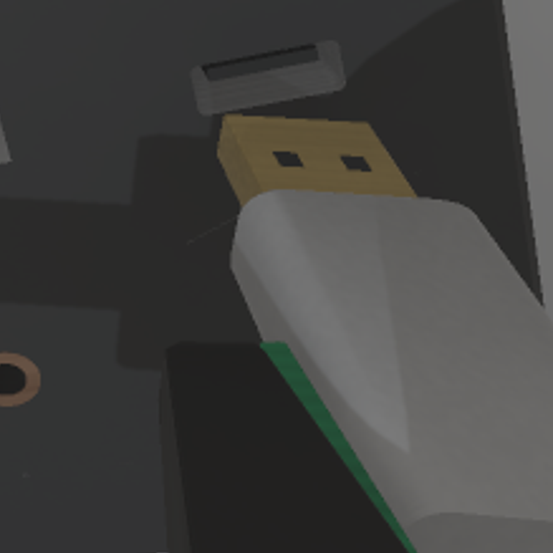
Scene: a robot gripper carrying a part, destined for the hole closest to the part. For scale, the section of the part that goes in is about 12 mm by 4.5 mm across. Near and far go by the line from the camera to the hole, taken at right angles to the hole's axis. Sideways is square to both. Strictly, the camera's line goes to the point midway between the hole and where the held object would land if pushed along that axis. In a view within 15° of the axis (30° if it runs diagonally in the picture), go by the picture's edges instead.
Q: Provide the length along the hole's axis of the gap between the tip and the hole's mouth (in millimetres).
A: 4.6 mm
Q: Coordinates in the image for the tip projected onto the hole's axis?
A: [287, 108]
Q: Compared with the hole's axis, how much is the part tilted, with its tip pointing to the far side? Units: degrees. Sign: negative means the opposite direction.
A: -2
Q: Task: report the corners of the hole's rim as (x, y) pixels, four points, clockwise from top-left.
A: [189, 67], [337, 38], [346, 88], [199, 116]
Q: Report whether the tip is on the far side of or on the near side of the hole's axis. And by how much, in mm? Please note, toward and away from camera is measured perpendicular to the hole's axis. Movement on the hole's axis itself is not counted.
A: far side, 2.8 mm
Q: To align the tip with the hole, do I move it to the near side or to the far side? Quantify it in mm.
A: near side, 2.8 mm
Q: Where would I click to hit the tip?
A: [290, 138]
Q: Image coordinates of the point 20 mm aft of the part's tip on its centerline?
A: [396, 321]
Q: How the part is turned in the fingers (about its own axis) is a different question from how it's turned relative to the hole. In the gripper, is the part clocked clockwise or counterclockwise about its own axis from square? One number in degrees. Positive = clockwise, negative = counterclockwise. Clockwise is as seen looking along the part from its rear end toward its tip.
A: 0
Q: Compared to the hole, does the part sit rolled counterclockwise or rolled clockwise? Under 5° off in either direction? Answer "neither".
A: clockwise
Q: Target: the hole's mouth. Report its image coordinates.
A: [267, 78]
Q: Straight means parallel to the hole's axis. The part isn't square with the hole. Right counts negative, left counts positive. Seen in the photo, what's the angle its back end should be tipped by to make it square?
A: -2°
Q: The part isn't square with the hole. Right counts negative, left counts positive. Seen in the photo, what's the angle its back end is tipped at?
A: 2°
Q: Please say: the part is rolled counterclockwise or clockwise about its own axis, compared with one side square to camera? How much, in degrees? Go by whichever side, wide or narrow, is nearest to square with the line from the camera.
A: clockwise, 32°
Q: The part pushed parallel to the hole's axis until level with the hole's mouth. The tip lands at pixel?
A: [271, 106]
